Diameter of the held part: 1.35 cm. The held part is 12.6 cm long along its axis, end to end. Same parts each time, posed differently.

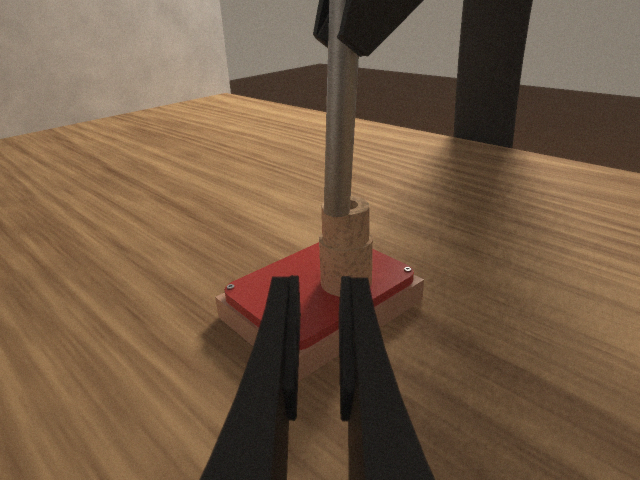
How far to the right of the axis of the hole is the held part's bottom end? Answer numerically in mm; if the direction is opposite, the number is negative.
-5
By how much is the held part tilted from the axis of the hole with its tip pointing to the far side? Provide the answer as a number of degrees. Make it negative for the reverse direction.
2

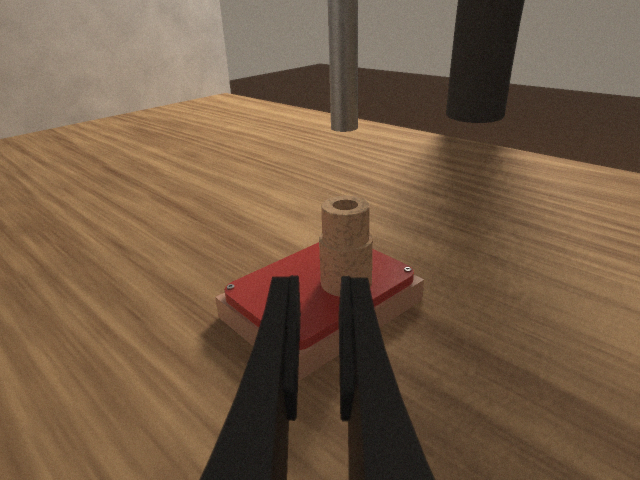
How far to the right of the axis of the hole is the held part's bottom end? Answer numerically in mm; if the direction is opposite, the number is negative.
0
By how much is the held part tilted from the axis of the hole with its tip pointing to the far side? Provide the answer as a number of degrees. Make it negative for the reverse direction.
0

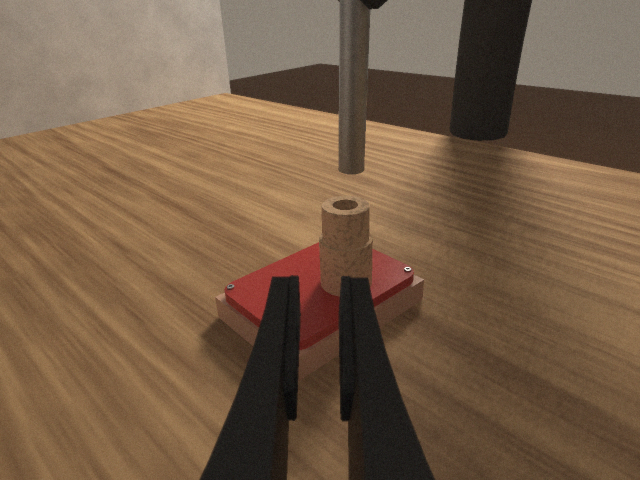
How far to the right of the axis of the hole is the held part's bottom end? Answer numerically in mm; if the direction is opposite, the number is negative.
3
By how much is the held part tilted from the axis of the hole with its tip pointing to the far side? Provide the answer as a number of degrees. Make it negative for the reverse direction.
3

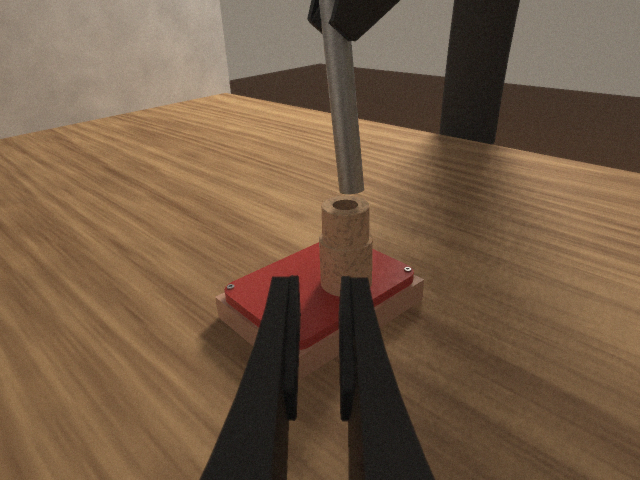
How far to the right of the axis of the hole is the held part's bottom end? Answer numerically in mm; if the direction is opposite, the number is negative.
4
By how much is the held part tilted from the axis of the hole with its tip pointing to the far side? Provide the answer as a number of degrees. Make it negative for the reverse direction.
-6

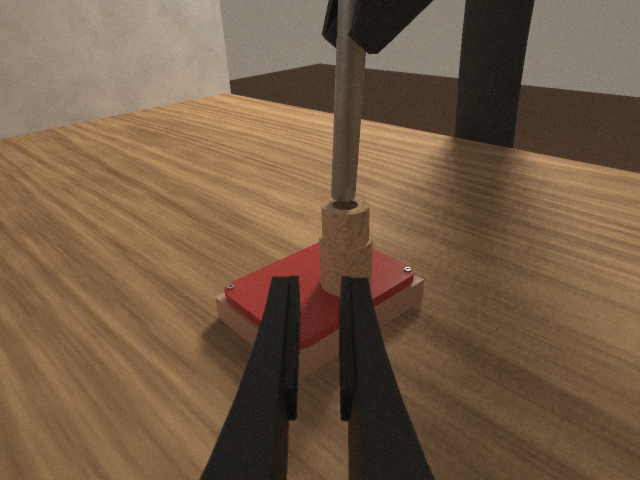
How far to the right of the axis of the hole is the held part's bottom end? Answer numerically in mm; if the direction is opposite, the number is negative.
-1
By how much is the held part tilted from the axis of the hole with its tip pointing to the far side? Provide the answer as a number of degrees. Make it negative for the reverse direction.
9

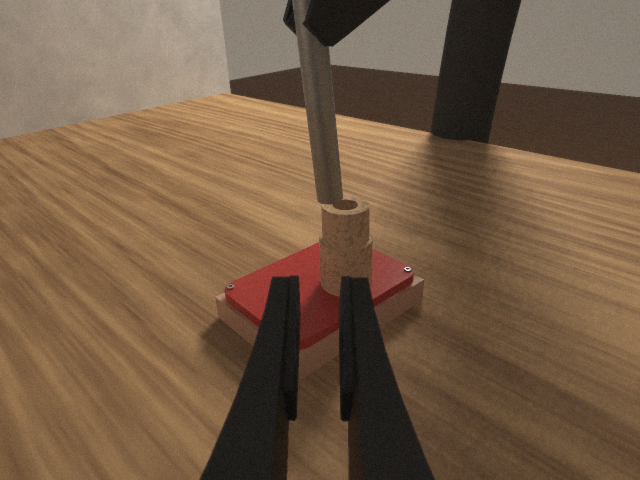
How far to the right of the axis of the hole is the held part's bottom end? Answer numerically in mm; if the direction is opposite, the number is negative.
-8
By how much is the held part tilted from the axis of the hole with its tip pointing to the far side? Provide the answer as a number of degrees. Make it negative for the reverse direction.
3

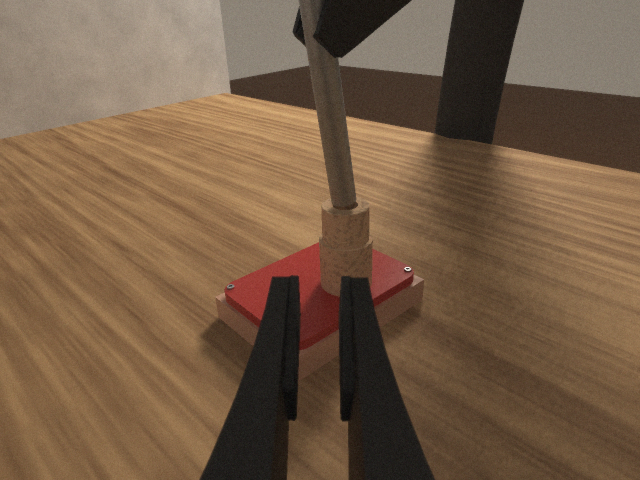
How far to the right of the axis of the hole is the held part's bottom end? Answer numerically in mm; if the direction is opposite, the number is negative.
-1
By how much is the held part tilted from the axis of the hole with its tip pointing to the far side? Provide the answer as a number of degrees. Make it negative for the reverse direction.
6

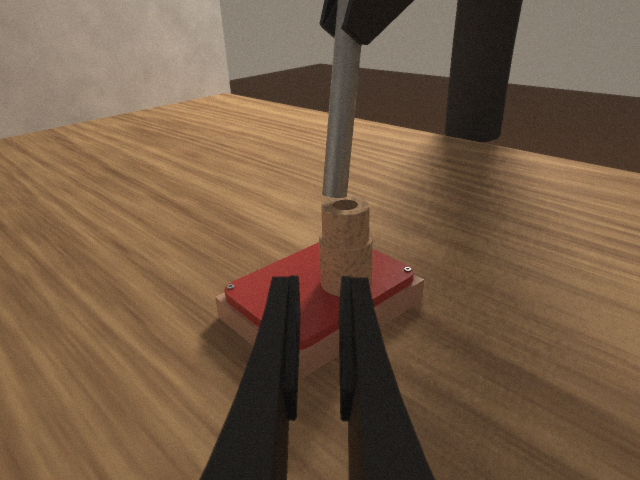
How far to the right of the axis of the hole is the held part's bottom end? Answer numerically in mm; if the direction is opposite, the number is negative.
-6
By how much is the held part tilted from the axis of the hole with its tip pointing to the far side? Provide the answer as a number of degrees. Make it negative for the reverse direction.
-11
